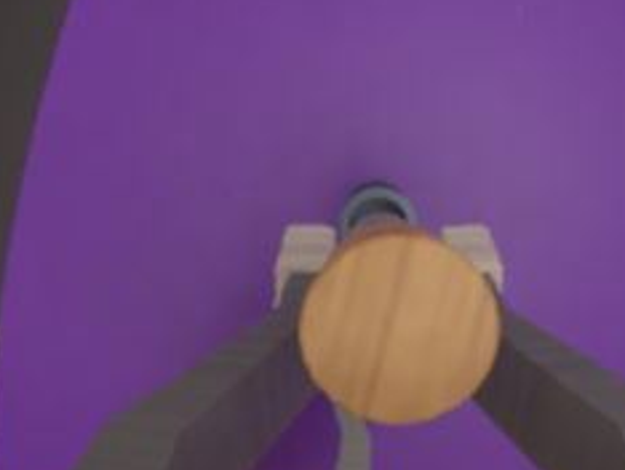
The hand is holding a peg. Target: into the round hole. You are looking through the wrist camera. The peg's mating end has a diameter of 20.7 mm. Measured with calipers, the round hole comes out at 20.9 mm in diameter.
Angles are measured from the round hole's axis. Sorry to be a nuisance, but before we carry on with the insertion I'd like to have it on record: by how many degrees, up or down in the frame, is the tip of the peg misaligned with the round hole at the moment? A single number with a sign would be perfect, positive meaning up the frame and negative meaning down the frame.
-4°

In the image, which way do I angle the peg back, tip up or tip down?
Tip up
